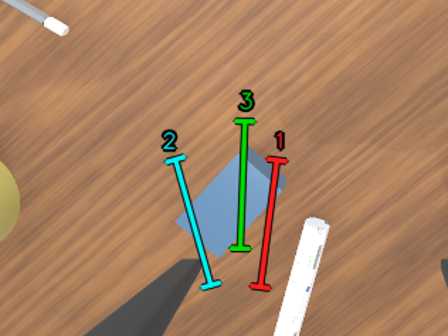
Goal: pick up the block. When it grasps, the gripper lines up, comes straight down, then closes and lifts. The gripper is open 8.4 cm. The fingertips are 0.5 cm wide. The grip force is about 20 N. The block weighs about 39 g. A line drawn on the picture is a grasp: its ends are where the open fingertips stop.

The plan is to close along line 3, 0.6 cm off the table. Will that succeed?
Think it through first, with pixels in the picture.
Open fingertips: [240, 248] and [244, 121]
Way in: clear.
The fingers overlap it by 1.5 cm from their tips.
Width at the pads: 4.6 cm
Once gripped, the pads press on it about 15° from head-on.
Weight: about 39 g
Center of mass: [233, 199], 0.6 cm horizontally from the middle of where it's gripped
The pads can hold that.
Answer: Yes
